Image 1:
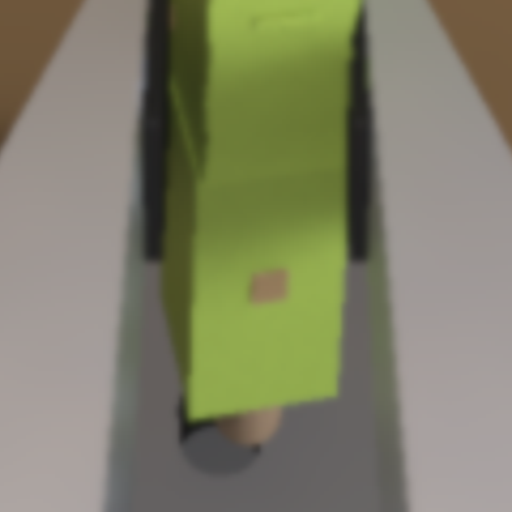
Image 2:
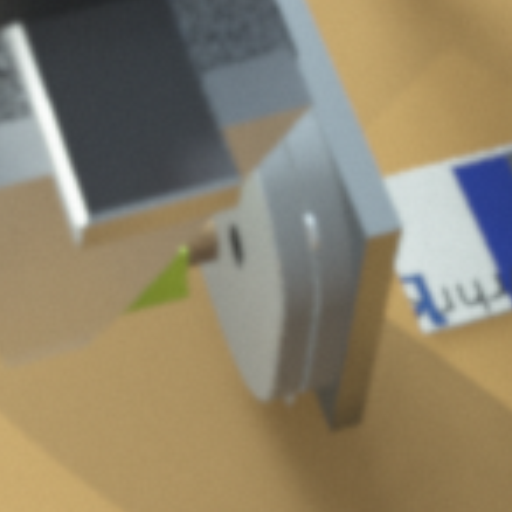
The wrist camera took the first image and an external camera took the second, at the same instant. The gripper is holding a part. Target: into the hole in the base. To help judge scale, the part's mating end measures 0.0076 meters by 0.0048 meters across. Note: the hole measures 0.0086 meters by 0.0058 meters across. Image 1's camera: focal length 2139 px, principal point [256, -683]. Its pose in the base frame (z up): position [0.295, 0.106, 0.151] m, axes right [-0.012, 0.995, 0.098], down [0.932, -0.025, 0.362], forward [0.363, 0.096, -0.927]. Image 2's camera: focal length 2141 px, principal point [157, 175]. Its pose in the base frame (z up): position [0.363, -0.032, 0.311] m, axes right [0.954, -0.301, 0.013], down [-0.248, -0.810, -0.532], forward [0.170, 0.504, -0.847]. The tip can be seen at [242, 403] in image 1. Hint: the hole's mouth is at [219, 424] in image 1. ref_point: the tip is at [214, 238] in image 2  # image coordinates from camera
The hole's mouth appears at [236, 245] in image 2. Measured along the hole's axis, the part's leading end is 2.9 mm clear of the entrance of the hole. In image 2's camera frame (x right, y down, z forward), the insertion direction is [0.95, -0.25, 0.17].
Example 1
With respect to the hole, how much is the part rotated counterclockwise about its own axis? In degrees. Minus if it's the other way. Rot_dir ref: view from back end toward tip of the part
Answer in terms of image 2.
7
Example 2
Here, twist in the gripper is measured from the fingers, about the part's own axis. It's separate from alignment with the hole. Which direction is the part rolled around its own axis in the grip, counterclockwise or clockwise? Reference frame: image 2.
Counterclockwise
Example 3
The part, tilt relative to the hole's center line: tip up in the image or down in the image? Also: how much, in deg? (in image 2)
Down, 1 deg
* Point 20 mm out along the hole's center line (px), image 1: [220, 209]
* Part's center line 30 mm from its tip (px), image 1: [257, 61]
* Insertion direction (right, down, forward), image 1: [-0.01, 0.93, 0.36]
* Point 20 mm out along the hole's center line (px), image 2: [107, 280]
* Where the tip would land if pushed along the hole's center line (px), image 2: [233, 233]
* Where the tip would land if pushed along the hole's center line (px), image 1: [242, 433]
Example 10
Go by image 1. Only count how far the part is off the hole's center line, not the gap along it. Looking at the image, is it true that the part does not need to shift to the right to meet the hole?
Yes
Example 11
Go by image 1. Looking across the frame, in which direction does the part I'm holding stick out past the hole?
To the right.
